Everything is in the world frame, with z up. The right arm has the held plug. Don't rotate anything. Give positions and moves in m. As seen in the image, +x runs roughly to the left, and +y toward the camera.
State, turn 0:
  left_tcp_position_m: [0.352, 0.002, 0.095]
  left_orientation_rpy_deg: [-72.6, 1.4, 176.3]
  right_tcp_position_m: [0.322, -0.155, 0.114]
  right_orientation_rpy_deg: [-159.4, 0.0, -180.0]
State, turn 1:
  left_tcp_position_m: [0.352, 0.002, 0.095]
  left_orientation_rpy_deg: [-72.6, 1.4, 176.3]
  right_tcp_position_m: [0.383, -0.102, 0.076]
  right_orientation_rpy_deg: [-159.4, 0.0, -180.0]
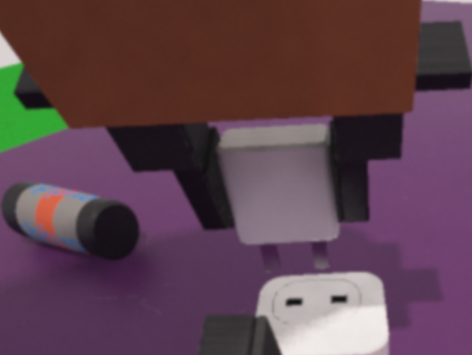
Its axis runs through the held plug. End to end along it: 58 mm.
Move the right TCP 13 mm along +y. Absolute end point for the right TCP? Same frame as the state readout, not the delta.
[0.383, -0.089, 0.076]
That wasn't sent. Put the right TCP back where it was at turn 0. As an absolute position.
[0.322, -0.155, 0.114]
